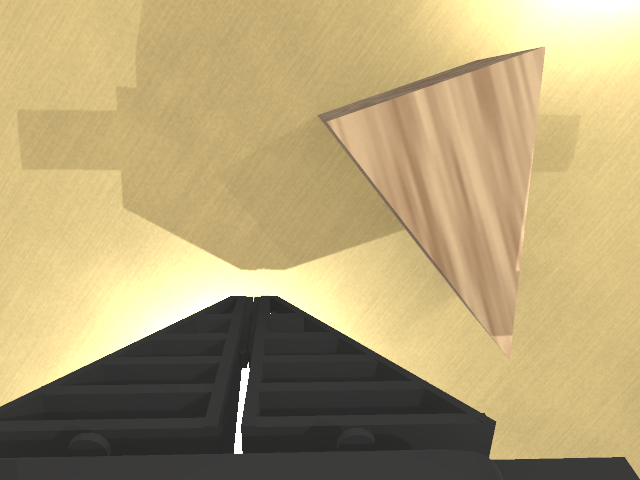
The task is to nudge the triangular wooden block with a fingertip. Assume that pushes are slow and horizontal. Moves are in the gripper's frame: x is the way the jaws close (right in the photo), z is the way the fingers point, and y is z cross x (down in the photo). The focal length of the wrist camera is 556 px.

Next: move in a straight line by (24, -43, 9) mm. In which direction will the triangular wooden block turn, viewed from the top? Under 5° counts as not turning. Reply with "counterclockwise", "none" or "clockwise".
clockwise

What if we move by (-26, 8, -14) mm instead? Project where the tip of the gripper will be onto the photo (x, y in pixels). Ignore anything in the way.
(123, 375)

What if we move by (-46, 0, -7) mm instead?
(33, 323)
